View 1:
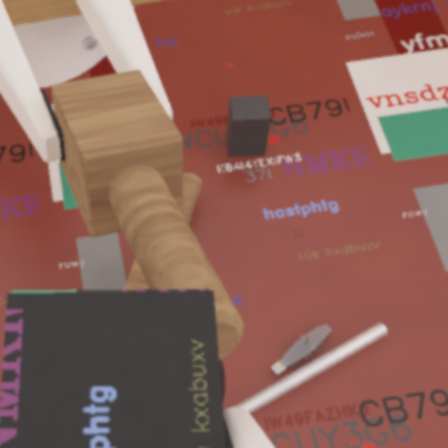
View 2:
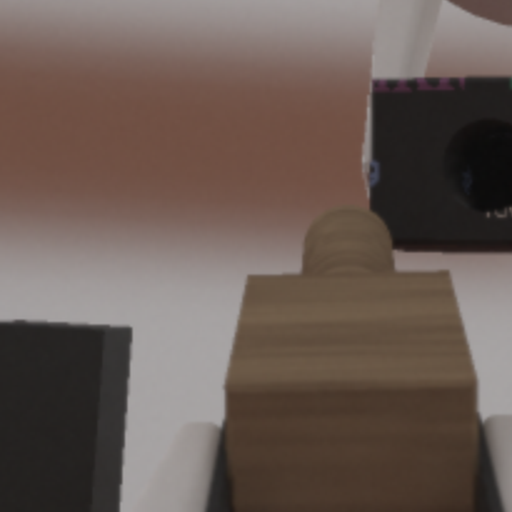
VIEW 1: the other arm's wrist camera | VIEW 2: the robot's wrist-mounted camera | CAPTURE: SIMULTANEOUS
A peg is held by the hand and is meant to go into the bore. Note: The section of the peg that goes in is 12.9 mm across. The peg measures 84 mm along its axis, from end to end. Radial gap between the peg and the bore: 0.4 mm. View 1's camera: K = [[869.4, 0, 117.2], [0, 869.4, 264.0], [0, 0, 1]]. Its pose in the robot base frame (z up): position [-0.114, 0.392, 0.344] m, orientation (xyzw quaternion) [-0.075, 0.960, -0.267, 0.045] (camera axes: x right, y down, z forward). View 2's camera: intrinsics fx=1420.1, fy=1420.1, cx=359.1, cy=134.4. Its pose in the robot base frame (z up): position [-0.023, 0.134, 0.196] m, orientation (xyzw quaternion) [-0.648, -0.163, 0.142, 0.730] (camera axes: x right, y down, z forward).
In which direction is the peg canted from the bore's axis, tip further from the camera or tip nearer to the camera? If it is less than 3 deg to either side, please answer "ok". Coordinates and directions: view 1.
Nearer
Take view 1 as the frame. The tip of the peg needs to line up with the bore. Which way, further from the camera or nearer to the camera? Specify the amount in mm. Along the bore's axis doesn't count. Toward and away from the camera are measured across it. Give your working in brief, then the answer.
Tip at (213, 343), bore at (99, 326)
Gap along the axis ≈ 2.3 mm
Pushed straight in, it lands at (214, 354)
Its miss has a component of 32.5 px further from the camera
Scale that way ≈ 2.54 px/mm
Offset = 32.5 / 2.54 = 12.8 mm
Final answer: 12.8 mm nearer
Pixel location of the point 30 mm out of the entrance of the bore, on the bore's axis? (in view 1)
(99, 181)
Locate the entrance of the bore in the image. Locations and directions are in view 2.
(488, 165)
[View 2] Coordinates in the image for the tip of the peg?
(347, 245)
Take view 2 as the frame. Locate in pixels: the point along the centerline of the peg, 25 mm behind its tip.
(348, 297)
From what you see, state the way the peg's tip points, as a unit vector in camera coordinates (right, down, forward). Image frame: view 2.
[-0.01, -0.20, 0.98]
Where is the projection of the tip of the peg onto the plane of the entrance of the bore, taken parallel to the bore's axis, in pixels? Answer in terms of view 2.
(351, 245)
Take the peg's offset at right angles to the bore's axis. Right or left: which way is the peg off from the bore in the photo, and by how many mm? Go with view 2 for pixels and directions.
Left, 20.6 mm
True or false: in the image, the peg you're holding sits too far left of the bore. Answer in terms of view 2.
True
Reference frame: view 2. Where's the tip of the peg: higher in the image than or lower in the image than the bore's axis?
Lower
